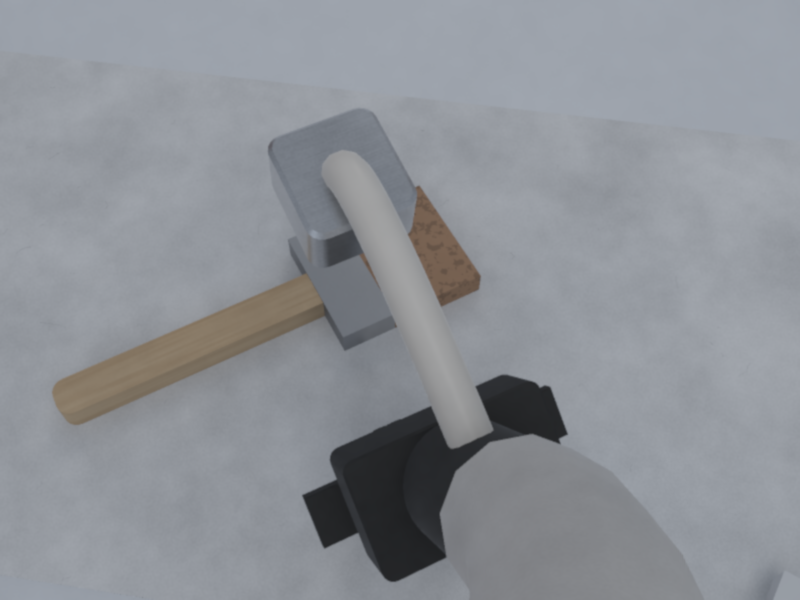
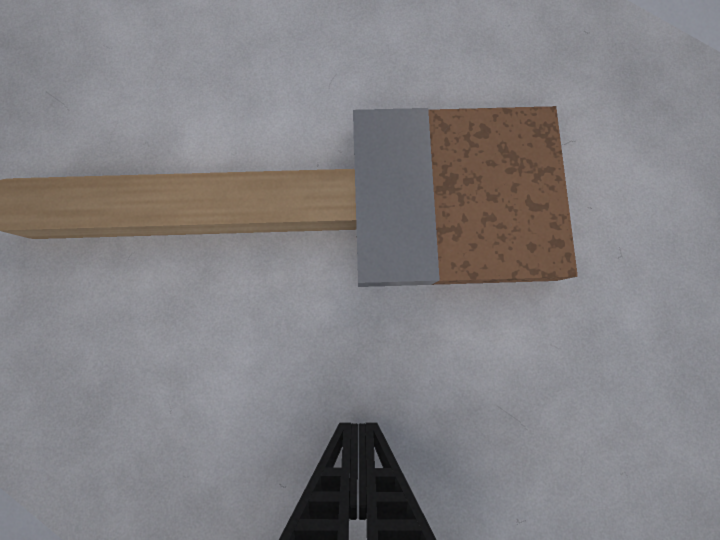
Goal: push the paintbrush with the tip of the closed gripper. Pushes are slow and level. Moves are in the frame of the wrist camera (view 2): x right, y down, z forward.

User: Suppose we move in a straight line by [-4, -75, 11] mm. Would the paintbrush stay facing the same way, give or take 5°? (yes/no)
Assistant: yes
